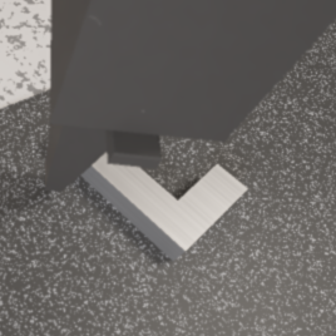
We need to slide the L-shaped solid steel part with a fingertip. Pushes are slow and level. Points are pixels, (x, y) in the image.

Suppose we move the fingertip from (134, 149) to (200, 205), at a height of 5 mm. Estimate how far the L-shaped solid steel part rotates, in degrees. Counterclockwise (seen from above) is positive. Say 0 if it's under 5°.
-12
